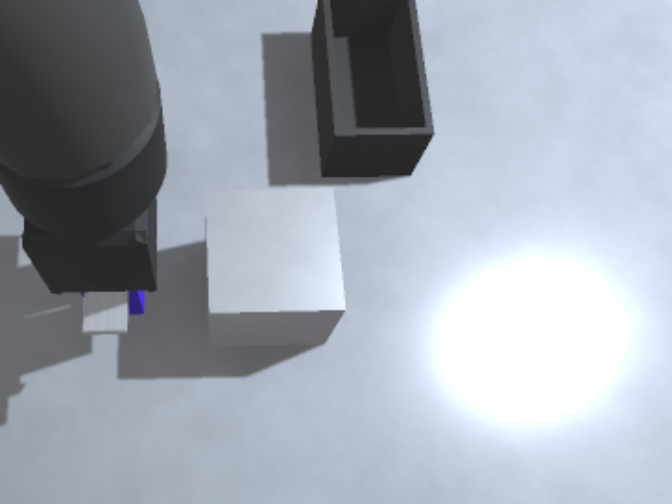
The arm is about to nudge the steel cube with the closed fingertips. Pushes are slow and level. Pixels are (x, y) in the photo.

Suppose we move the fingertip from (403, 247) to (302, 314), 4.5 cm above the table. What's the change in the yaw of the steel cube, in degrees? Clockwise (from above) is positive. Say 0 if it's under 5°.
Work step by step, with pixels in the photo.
In the photo, it goes mostly left.
The center of mass is at (267, 271). Projected to the push's height, it's at (270, 262).
The push's line passes below the center of mass.
Pushing left, below the center of mass, turns it clockwise.
Answer: 28
